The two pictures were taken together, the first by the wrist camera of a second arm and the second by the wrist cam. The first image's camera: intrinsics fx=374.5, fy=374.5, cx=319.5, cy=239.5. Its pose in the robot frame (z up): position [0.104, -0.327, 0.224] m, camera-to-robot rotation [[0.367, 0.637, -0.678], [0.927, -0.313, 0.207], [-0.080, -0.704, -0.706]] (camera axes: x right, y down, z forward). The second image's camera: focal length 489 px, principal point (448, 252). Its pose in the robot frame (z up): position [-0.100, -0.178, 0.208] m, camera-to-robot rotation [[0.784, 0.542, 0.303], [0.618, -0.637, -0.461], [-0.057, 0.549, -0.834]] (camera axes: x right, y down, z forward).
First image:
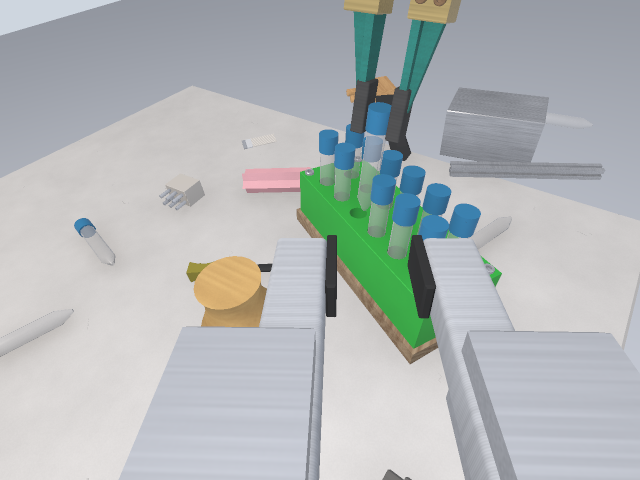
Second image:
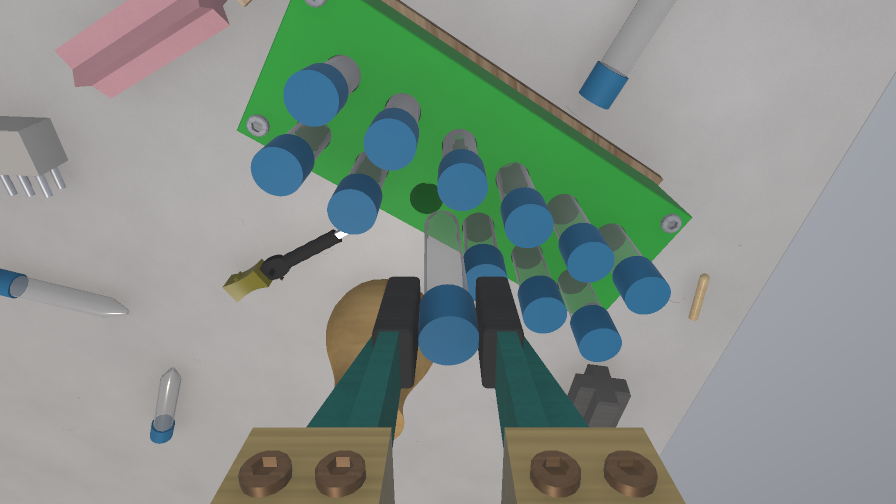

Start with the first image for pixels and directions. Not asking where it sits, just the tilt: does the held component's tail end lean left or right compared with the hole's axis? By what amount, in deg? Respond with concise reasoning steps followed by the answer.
Tip at (364, 209)
50 mm back along its center line: (376, 137)
If it were straight, that would be at (372, 136)
The difference has a component of 3.3 px right
At about 1.85 px/mm, that's 3.3 / 1.85 = 1.8 mm
Its tail end leans asin(1.8 / 50) = 2° that way, so its tip points left
=> Right, 2 deg

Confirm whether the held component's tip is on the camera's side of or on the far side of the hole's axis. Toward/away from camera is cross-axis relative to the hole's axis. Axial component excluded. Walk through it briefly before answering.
The first image: tip at (364, 209), hole at (358, 213)
The second image: tip at (440, 213), hole at (426, 198)
Let g be the gap along the axis, d the offset away from the first image's camera, and s the offset to the right in the first image
s ≈ 3.5 mm
In the first image it looks 2.4 mm out along the axis: 0.79 g + 0.61 d - 0.01 s = 2.4
In the second image it looks 4.5 mm out along the axis: 0.37 g - 0.82 d - 0.44 s = 4.5
Solving: g = 6.5 mm, d = -4.4 mm
=> Camera's side
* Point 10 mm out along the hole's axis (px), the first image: (359, 200)
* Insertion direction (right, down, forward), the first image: [-0.02, 0.74, 0.67]
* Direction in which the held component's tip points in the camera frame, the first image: [-0.05, 0.73, 0.68]
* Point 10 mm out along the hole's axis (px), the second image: (425, 210)
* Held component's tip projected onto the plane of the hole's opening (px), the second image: (441, 206)
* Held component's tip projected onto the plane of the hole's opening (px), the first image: (363, 217)
